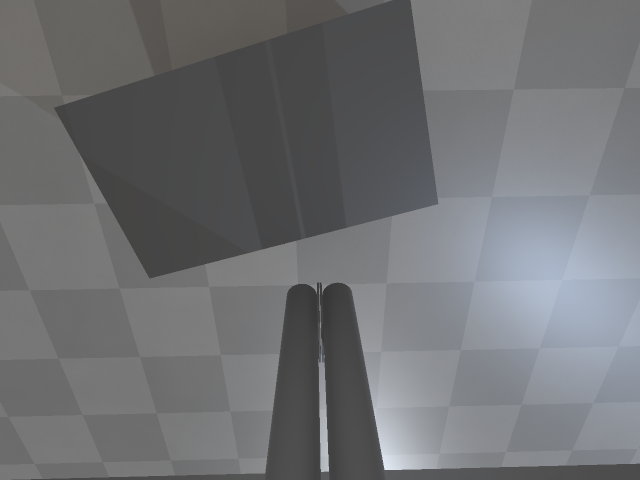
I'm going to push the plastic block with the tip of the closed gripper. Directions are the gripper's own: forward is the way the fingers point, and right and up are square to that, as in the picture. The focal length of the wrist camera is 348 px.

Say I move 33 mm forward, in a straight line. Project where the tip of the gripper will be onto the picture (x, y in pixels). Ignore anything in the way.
(318, 250)

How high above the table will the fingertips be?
6 mm

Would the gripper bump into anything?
No

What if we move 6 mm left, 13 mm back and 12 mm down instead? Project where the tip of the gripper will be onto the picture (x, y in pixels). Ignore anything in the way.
(300, 364)

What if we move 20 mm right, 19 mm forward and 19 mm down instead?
(372, 312)

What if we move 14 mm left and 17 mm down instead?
(277, 345)

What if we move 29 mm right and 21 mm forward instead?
(401, 263)

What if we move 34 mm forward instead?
(318, 250)

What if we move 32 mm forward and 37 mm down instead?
(320, 329)
